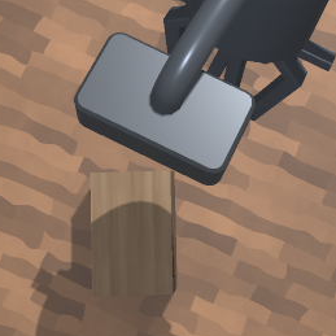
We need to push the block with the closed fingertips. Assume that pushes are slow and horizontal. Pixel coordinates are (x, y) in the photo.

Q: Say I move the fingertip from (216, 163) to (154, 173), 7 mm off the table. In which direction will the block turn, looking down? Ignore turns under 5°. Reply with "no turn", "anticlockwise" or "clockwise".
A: anticlockwise
